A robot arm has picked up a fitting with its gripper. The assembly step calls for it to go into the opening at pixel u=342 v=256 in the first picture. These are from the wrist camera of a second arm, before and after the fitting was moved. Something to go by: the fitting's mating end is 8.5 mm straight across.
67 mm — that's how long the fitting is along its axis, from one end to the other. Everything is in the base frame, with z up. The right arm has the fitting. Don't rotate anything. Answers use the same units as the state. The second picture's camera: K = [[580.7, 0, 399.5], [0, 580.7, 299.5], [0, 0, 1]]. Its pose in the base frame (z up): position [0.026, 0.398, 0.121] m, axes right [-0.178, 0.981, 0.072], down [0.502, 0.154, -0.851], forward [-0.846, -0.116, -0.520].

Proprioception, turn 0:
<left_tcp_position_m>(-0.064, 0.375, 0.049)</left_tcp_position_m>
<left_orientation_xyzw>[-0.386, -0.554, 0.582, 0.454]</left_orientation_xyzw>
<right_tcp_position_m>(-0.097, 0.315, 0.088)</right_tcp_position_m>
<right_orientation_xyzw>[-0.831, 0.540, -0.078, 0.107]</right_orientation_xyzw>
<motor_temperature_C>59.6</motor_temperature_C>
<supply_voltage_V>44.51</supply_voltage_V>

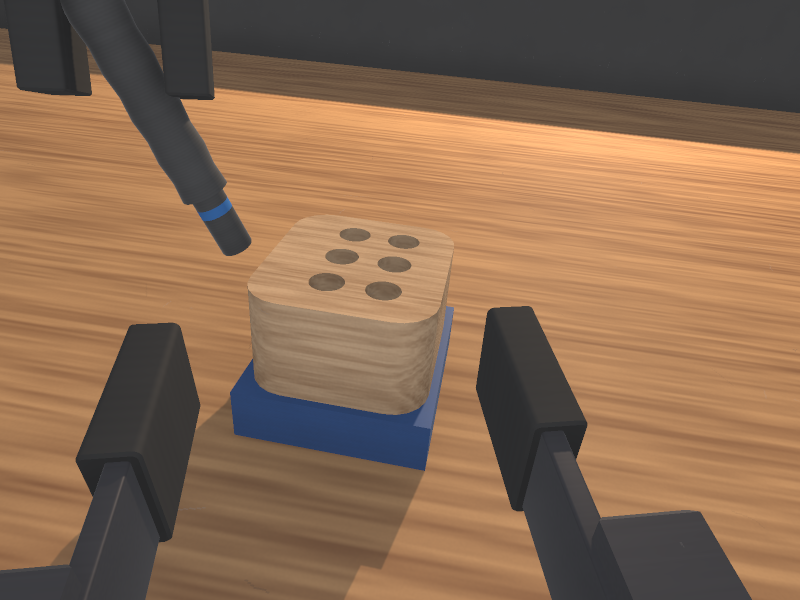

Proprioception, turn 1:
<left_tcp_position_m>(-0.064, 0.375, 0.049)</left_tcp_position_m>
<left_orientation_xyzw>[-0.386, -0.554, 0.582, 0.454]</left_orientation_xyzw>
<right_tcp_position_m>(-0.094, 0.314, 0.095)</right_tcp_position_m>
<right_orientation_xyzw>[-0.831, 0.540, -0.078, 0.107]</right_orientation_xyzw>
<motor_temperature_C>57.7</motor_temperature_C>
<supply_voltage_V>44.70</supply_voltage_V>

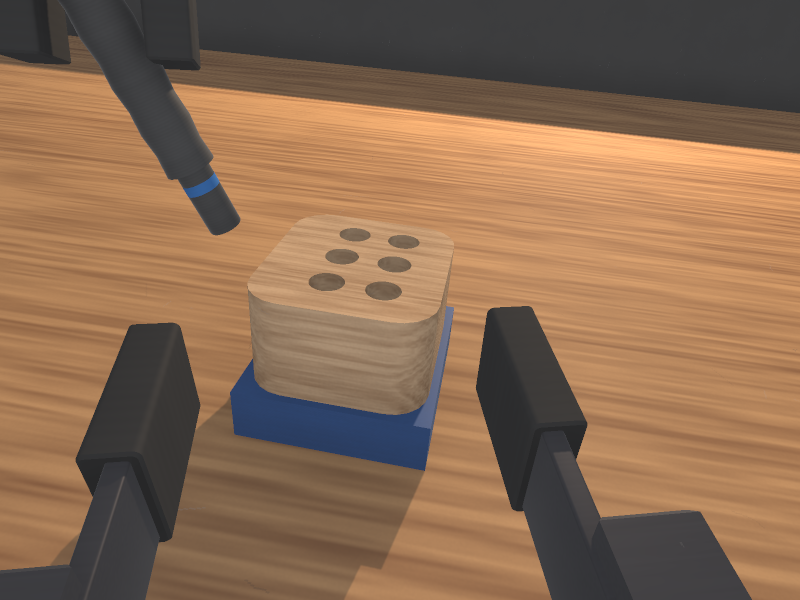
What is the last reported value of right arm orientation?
[-0.831, 0.540, -0.078, 0.107]
